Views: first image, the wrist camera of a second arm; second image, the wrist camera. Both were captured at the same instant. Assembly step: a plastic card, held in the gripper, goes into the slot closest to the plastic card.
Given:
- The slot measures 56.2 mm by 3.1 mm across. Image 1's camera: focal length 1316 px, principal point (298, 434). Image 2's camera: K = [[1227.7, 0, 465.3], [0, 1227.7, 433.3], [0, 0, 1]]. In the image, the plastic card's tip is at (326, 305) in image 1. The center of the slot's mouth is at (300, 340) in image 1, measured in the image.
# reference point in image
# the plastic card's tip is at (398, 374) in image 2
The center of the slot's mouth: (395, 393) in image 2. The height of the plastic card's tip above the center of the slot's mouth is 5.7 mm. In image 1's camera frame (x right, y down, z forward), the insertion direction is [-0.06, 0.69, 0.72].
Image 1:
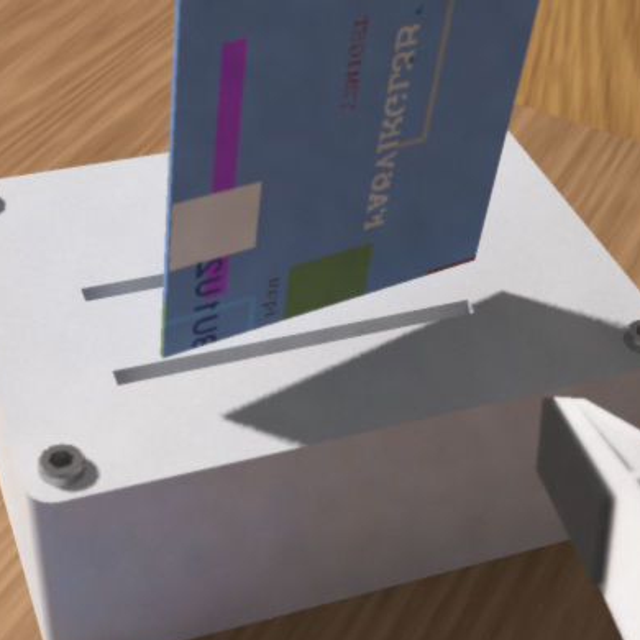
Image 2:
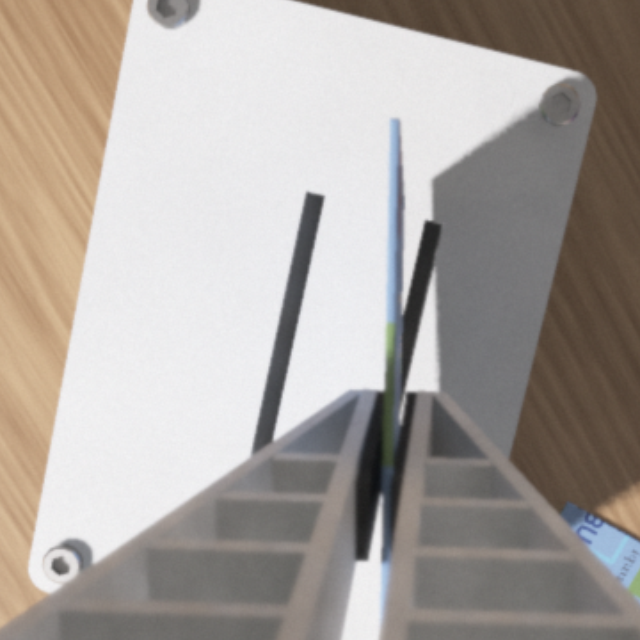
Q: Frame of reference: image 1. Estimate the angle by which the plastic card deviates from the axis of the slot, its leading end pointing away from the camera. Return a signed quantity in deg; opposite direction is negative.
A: -1
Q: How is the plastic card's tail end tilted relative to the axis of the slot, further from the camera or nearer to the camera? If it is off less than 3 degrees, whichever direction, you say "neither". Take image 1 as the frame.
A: neither
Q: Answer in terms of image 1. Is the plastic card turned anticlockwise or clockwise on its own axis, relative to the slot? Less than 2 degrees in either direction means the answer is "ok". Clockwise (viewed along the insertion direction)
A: Anticlockwise
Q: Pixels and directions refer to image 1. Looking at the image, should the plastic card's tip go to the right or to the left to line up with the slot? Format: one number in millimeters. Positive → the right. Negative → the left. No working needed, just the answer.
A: -3
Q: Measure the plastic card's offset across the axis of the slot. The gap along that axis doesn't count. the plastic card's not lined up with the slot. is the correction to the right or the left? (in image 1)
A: to the left
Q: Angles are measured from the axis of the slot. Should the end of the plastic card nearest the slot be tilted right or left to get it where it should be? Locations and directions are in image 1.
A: right
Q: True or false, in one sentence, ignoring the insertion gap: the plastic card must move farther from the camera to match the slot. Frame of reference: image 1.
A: False, it must not move farther from the camera.
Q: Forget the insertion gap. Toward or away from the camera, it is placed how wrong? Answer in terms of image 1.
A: Too far away from the camera
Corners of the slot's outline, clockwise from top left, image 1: (112, 371), (467, 299), (476, 312), (117, 385)
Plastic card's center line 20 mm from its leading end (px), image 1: (344, 190)
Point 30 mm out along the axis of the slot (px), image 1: (313, 170)
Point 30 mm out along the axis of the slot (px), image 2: (390, 422)
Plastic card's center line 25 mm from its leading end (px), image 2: (396, 386)
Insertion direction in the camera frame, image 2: [-0.03, -0.16, 0.99]
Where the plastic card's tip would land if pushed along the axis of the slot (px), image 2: (399, 370)
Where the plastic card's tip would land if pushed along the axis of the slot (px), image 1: (324, 334)
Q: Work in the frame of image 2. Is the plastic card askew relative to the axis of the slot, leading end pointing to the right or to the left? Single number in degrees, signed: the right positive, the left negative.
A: -1
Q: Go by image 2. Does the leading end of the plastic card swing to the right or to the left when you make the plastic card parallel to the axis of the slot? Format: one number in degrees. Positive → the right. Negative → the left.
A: 1
